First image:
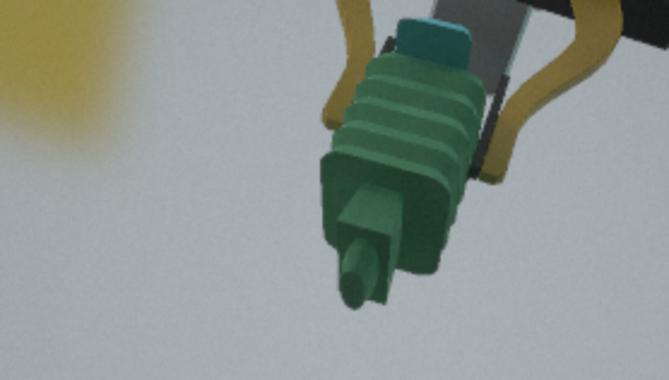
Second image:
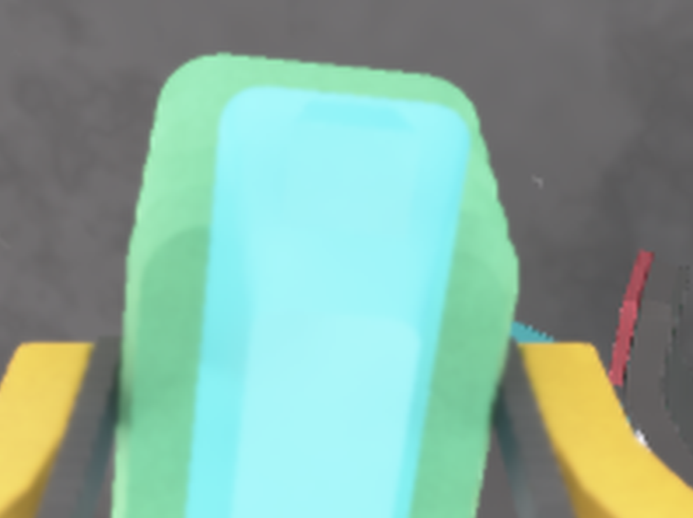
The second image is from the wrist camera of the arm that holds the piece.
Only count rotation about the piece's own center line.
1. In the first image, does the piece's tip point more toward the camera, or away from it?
toward
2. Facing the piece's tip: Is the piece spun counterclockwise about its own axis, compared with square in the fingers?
yes
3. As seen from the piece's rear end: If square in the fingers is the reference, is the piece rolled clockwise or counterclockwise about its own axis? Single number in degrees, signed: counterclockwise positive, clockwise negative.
-6
